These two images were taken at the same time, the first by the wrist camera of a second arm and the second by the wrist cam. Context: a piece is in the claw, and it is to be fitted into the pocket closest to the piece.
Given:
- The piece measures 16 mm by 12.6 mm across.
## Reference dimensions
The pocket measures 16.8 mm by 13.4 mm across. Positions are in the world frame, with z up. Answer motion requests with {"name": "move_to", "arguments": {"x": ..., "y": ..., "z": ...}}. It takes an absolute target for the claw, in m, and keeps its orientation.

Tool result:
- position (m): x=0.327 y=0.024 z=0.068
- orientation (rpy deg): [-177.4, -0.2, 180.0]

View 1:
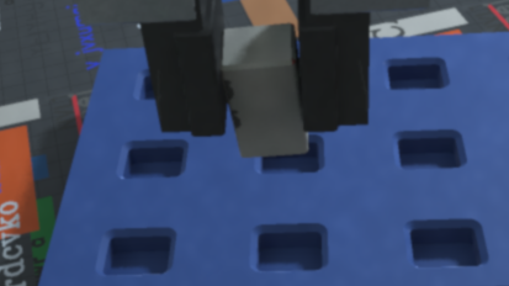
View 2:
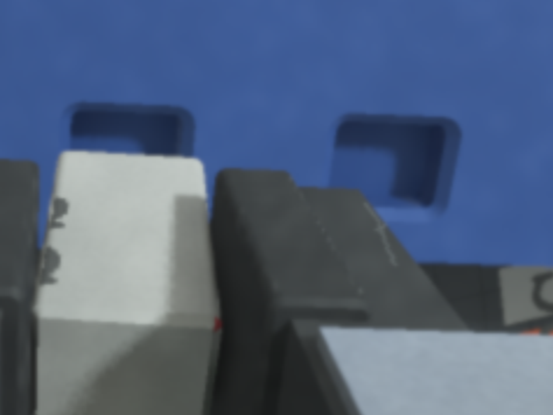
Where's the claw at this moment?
x=0.327 y=0.024 z=0.068
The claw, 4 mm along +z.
{"name": "move_to", "arguments": {"x": 0.327, "y": 0.024, "z": 0.072}}
